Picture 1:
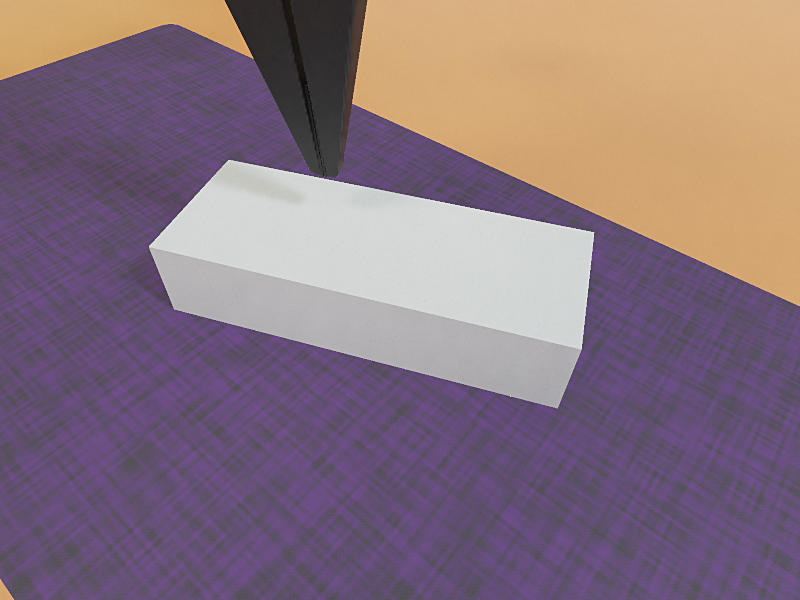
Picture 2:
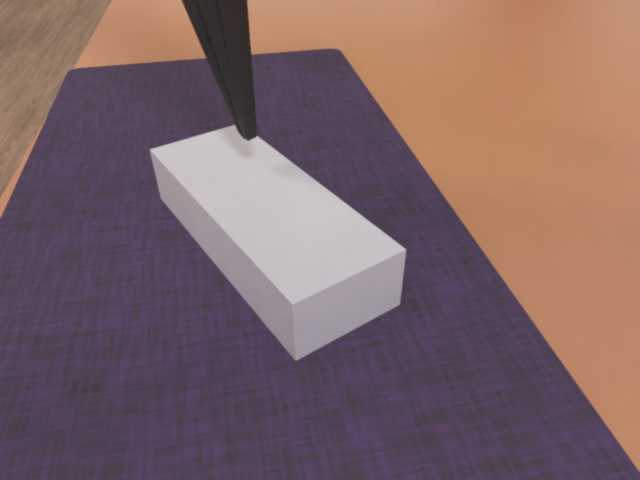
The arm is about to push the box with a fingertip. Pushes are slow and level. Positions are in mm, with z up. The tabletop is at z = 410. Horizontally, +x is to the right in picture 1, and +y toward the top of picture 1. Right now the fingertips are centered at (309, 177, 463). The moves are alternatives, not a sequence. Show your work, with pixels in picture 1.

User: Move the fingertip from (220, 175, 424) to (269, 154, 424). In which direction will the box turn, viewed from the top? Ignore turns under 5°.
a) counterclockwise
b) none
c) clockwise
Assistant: Center of mass: (377, 272)
Path: (107, 254) to (219, 294)
Looking along the push, its line passes 33 mm right of the center of mass.
Pushing on the right turns it counterclockwise.
Answer: a

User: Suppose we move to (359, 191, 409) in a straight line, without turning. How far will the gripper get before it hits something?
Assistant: Path of the gripper's tip: (327, 171) to (453, 260)
Height above the table: 53 mm to -1 mm
After 28 mm, a finger hits the box at (381, 215).
Answer: About 28 mm

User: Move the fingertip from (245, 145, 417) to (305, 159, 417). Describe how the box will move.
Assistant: Center of mass: (377, 272)
Path: (152, 326) to (320, 299)
The line of the push goes through the center of mass.
The fingertip meets that side 60° from head-on, so it slides along it, and the force ends up left of the center of mass.
That turns it clockwise.
Answer: It slides, and turns clockwise by about 10° (seen from above).

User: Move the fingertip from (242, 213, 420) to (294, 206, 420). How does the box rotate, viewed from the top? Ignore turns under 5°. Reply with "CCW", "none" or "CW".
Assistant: Center of mass: (377, 272)
Path: (189, 204) to (305, 216)
Looking along the push, its line passes 36 mm left of the center of mass.
Pushing on the left turns it clockwise.
Answer: CW

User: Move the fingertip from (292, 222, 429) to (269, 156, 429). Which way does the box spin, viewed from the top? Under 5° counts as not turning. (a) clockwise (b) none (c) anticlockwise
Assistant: Center of mass: (377, 272)
Path: (302, 175) to (219, 281)
Looking along the push, its line passes 51 mm right of the center of mass.
Pushing on the right turns it counterclockwise.
Answer: c

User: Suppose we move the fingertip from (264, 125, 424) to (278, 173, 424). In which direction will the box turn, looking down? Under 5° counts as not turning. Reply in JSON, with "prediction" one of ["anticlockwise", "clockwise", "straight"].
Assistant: Center of mass: (377, 272)
Path: (185, 357) to (254, 260)
Looking along the push, its line passes 49 mm left of the center of mass.
Pushing on the left turns it clockwise.
Answer: {"prediction": "clockwise"}
